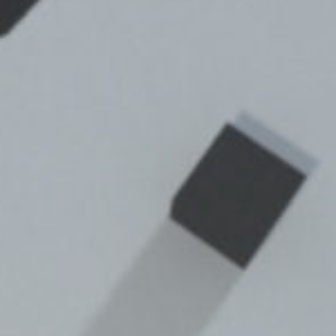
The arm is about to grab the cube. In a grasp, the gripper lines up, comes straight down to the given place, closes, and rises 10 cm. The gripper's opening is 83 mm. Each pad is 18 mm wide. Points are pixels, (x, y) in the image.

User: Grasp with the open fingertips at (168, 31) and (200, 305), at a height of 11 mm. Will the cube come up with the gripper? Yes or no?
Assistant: No
